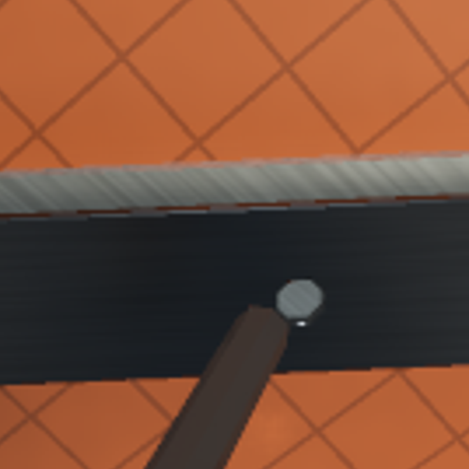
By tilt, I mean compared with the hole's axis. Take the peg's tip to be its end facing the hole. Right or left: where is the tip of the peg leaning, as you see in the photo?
right
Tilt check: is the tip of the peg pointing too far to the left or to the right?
right
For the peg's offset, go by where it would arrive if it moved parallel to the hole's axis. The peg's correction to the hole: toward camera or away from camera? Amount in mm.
Away from camera, 12 mm.
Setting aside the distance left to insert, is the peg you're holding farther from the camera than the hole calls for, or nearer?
Nearer
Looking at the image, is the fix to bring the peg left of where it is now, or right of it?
The fix is to bring it right.
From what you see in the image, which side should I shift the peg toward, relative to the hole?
The right
